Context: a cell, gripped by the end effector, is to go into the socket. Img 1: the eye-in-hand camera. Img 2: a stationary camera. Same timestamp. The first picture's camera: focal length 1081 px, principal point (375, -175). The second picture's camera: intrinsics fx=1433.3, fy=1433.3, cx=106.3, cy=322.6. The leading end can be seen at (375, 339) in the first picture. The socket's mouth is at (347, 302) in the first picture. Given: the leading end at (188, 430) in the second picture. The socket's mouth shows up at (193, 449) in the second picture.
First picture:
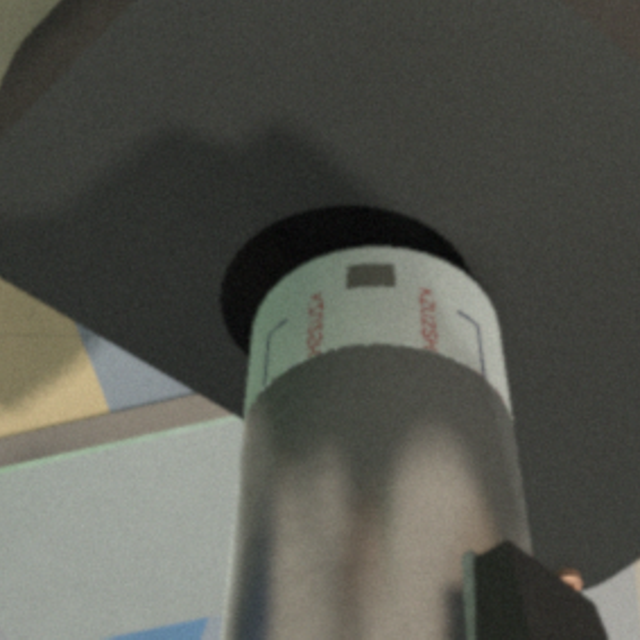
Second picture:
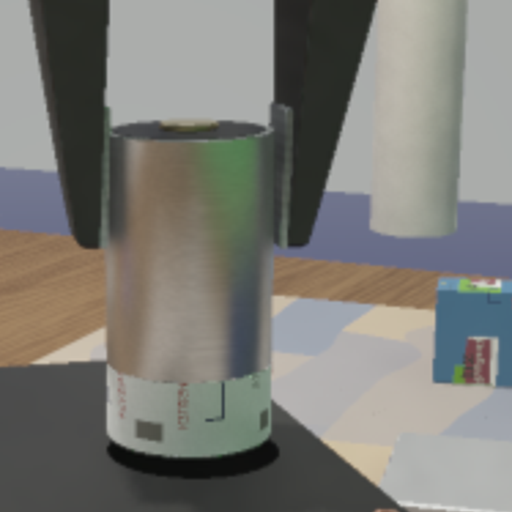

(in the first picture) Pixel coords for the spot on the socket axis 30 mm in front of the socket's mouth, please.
(346, 527)
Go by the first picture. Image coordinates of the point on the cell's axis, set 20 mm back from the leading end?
(378, 481)
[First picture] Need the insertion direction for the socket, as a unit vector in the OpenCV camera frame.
[-0.02, -0.41, 0.91]
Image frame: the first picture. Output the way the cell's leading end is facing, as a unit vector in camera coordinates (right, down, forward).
[-0.02, -0.39, 0.92]
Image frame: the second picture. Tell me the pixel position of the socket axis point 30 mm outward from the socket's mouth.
(194, 302)
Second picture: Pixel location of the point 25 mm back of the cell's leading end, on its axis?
(188, 310)
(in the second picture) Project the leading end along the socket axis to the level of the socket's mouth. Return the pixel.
(188, 440)
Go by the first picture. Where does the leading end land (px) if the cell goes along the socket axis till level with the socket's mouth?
(375, 326)
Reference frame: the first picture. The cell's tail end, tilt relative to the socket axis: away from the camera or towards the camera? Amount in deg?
1.1° towards
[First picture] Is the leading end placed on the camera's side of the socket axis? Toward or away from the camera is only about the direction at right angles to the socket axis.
No
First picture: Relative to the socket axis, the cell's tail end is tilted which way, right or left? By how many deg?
0.1° left
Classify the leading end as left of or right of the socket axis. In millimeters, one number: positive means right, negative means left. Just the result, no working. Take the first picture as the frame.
4
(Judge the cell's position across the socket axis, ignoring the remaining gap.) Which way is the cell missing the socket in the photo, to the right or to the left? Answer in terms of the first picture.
It's missing it to the right.
